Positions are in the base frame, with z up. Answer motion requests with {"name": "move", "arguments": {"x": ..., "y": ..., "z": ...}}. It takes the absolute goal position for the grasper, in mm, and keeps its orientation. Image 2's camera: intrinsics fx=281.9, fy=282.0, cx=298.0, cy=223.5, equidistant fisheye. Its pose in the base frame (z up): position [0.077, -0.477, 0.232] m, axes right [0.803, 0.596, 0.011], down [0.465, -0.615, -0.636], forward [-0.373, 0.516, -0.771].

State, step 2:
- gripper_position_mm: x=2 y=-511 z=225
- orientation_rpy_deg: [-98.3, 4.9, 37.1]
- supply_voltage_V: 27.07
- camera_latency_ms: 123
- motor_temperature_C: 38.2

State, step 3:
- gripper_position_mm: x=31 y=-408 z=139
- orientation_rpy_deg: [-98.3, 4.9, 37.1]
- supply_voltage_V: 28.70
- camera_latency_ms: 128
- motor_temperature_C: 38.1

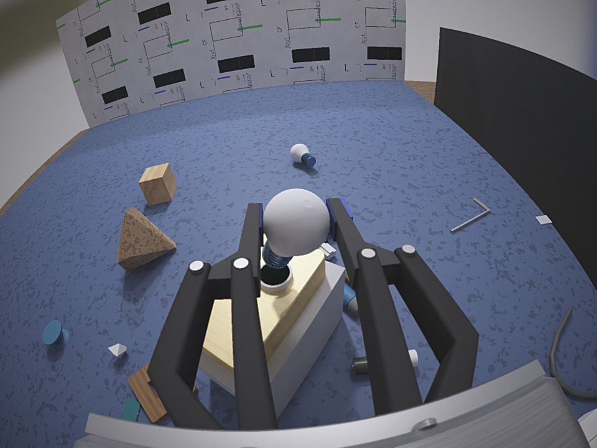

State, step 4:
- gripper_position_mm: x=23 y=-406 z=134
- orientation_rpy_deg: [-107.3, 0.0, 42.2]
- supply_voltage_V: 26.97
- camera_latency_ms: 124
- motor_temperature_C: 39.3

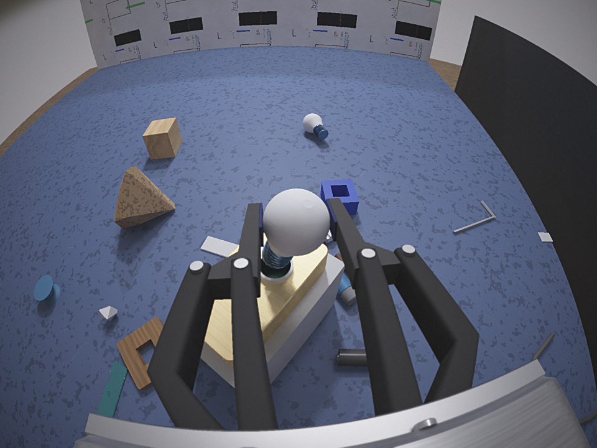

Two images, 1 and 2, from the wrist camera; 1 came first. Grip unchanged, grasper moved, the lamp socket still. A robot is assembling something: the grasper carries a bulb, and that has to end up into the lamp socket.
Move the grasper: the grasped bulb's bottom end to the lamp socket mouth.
{"name": "move", "arguments": {"x": 23, "y": -407, "z": 125}}
